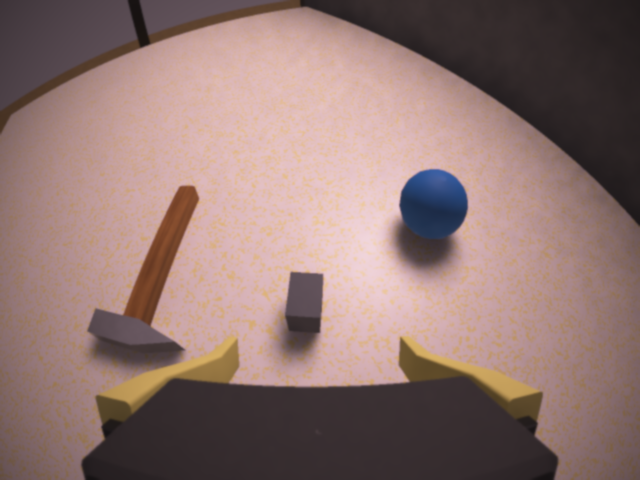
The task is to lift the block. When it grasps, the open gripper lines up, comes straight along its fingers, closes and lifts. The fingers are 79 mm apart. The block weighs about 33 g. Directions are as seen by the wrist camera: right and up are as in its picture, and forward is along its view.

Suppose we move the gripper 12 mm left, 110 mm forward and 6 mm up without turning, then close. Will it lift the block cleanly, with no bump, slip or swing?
Yes

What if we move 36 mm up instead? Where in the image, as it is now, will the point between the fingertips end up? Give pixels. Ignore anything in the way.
(318, 281)

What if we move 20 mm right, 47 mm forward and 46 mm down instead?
(349, 393)

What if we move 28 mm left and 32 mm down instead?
(265, 409)

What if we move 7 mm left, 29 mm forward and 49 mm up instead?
(305, 251)
